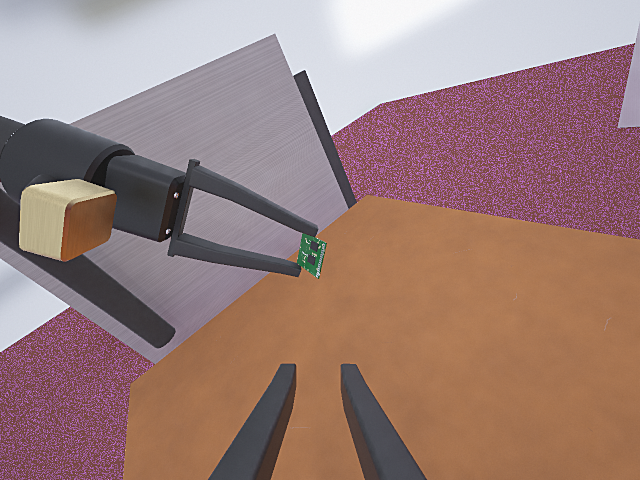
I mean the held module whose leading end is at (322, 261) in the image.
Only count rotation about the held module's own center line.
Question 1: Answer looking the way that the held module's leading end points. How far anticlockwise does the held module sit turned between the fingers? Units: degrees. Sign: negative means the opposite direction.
-5
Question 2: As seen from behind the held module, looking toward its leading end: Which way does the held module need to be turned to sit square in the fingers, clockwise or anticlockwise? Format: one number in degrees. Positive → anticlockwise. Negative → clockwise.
5
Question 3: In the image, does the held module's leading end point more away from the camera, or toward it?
Toward
